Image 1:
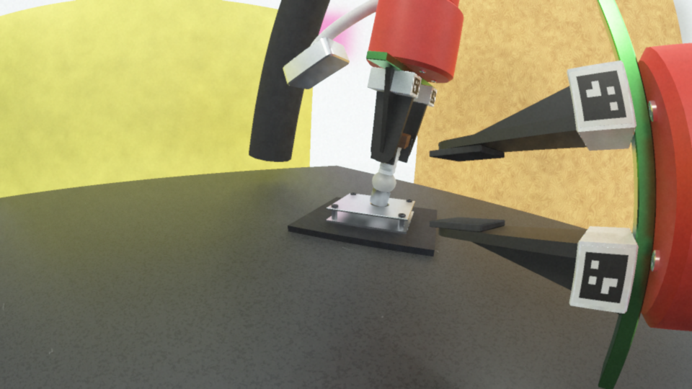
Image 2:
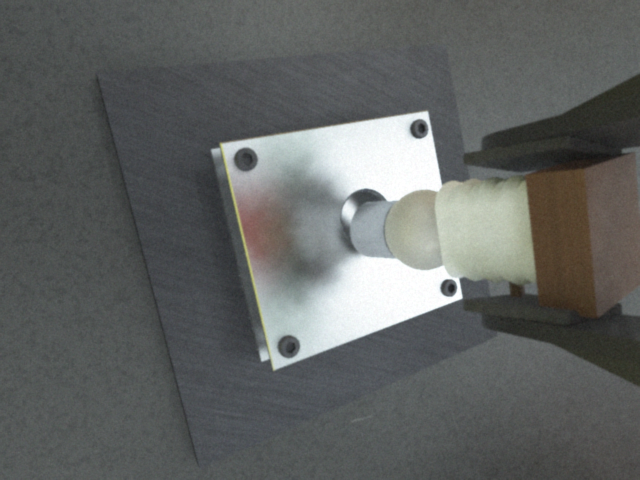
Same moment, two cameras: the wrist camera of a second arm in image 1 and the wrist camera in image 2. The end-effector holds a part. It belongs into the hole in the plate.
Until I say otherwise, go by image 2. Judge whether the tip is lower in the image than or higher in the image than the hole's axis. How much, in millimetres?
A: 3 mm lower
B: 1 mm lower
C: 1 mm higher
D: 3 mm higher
A
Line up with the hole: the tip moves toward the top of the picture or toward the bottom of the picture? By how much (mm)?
3 mm up
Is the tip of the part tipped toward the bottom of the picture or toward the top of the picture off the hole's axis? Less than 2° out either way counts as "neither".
neither
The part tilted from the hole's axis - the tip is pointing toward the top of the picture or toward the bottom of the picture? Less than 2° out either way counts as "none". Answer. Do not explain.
none
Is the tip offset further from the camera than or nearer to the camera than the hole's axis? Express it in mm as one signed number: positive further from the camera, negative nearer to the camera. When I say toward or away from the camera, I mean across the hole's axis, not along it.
0
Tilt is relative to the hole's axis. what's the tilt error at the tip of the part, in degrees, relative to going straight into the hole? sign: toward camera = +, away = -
+12°
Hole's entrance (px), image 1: (379, 204)
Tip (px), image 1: (378, 202)
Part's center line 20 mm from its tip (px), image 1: (383, 182)
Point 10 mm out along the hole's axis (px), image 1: (380, 193)
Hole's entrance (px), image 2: (367, 218)
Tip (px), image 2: (370, 229)
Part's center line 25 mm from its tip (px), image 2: (437, 230)
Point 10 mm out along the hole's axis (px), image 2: (385, 217)
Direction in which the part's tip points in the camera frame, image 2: [-0.60, -0.02, 0.80]
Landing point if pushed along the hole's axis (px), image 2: (367, 229)
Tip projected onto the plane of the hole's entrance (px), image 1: (378, 204)
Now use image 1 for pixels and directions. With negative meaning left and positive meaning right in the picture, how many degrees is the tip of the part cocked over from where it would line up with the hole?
-10°
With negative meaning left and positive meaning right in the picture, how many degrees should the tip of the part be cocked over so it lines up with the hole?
10°
